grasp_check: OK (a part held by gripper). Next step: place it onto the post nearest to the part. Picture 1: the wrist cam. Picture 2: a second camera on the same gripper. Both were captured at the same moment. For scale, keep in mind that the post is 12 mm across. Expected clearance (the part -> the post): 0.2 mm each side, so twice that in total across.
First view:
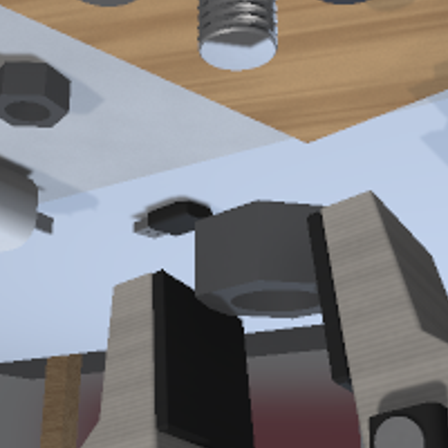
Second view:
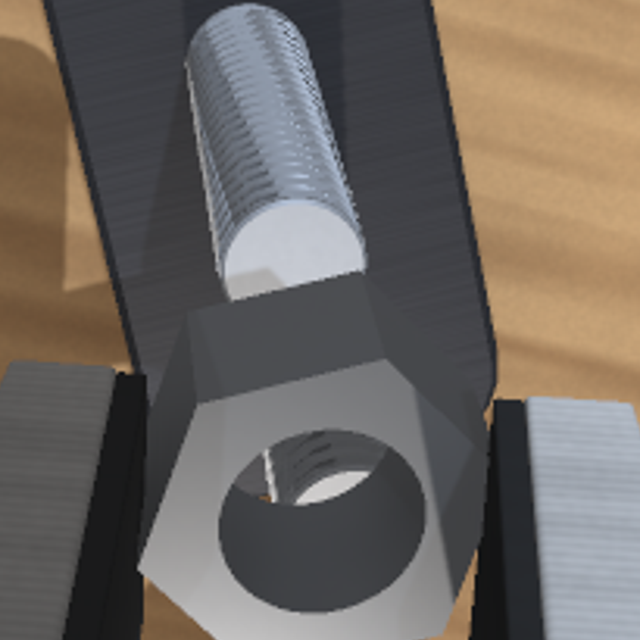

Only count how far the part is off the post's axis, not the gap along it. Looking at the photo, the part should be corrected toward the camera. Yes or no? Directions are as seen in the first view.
Yes

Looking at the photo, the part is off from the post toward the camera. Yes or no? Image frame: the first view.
No

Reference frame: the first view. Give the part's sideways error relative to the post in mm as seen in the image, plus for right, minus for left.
+4.5 mm
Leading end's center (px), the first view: (275, 226)
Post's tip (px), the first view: (237, 51)
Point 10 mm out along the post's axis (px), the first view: (239, 112)
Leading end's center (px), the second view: (301, 419)
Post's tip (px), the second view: (294, 267)
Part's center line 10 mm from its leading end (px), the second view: (322, 520)
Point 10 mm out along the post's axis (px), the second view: (310, 338)
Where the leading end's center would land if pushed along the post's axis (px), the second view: (260, 218)
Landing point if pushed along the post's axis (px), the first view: (268, 58)

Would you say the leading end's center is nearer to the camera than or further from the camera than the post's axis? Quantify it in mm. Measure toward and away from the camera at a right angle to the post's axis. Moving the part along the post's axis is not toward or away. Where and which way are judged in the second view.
4.8 mm nearer

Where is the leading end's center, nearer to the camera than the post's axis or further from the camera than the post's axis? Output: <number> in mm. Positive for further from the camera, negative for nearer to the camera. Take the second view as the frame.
-4.8
